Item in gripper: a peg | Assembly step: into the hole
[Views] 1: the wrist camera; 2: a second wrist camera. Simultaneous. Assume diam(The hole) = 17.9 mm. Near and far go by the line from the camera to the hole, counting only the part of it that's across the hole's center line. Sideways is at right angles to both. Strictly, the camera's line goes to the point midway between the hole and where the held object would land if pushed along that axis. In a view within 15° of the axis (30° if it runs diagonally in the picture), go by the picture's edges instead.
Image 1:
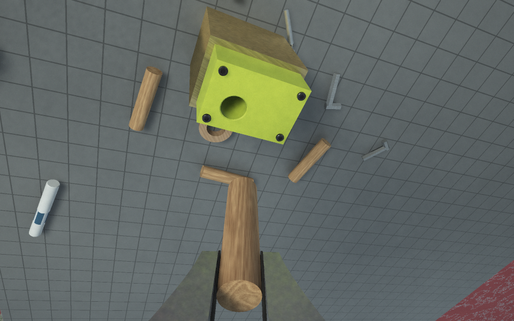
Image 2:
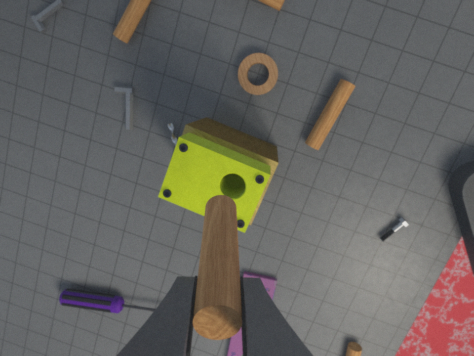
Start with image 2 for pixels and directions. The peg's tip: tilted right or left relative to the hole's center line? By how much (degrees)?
Left, 11°
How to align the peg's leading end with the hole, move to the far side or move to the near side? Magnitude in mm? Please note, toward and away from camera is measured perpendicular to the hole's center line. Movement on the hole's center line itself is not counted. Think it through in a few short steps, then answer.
Image 2: tip at (220, 208), hole at (232, 186)
Image 1: tip at (242, 189), hole at (233, 108)
Let g be the gap along the axis, d the offset away from image 2's camera, and s the offset to the right in image 2
s ≈ -0.9 mm
In image 2 it looks 12.0 mm out along the axis: 0.29 g + 0.96 d + 0.01 s = 12.0
In image 1 it looks 41.5 mm out along the axis: 0.49 g - 0.75 d - 0.45 s = 41.5
Solving: g = 70.4 mm, d = -8.8 mm
Answer: Far side, 8.8 mm
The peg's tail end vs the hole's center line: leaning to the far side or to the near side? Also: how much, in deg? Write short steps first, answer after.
Tip at (220, 208)
50 mm back along its center line: (218, 284)
If it were straight, that would be at (198, 257)
The difference has a component of 18.6 px to the far side
At about 2.62 px/mm, that's 18.6 / 2.62 = 7.1 mm
Its tail end leans asin(7.1 / 50) = 8° that way, so its tip points to the near side
Answer: Far side, 8°
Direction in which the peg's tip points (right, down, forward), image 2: [-0.03, -0.44, 0.90]
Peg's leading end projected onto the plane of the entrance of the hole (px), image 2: (236, 174)
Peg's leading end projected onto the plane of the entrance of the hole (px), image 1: (230, 119)
